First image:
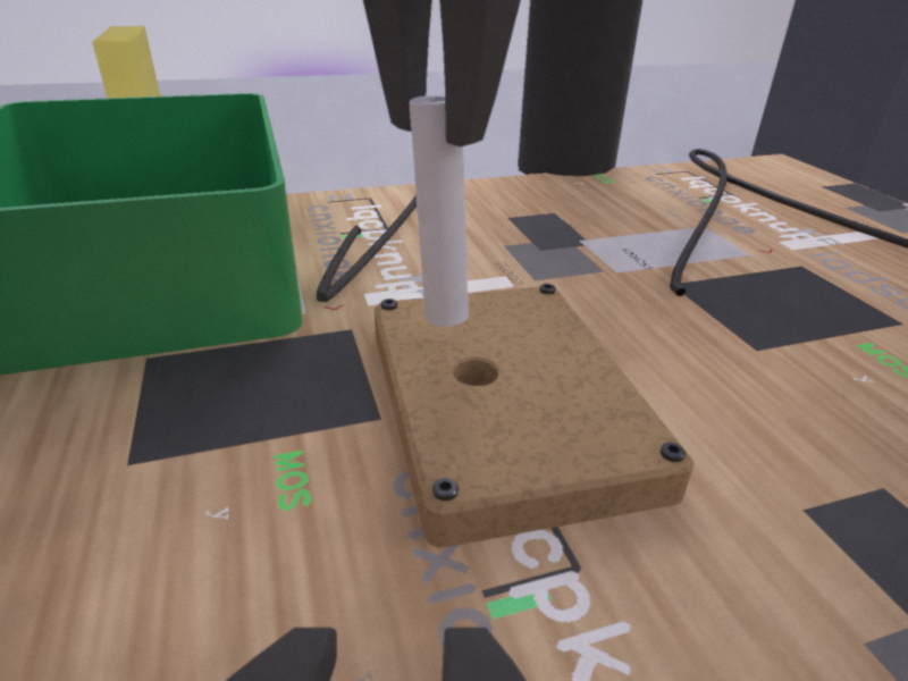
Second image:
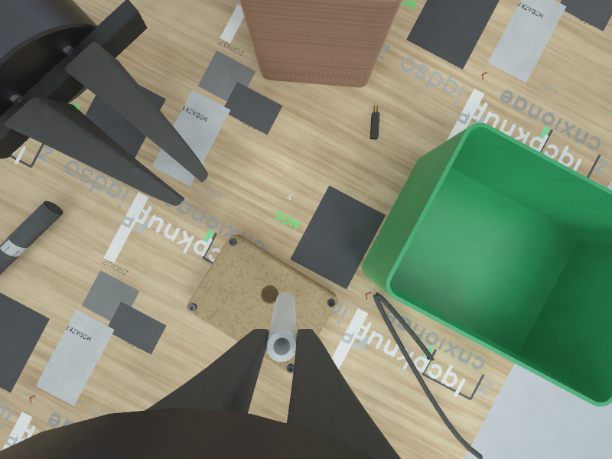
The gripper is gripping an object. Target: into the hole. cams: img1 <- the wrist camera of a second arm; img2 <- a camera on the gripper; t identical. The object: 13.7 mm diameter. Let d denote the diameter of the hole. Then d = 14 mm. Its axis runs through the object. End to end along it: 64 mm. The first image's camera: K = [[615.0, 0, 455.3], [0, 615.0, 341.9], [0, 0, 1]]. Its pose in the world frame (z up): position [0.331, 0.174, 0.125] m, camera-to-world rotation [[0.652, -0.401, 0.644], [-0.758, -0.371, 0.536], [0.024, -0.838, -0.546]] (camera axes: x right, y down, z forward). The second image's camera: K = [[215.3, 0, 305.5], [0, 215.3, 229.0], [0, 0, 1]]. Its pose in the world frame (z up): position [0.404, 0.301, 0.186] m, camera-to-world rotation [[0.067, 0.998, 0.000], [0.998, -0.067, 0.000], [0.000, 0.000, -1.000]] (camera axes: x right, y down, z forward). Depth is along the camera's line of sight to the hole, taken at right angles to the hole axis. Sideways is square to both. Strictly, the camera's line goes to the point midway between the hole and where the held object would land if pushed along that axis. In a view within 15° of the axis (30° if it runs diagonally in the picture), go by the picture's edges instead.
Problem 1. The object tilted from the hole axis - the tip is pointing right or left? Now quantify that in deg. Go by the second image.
3° left

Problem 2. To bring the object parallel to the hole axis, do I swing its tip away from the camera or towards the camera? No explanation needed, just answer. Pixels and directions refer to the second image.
towards

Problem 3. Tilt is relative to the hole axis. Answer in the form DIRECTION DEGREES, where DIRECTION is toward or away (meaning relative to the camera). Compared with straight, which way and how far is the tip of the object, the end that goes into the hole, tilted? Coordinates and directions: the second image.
away 2
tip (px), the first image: [446, 315]
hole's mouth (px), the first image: [475, 370]
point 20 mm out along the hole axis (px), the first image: [478, 315]
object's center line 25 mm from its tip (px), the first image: [442, 240]
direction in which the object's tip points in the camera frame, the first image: [0.04, 0.86, 0.51]
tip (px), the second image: [285, 301]
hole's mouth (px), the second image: [269, 294]
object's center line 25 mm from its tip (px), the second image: [284, 313]
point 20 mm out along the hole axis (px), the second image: [264, 303]
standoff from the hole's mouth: 14 mm
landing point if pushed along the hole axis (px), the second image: [287, 295]
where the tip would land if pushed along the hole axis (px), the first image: [446, 351]
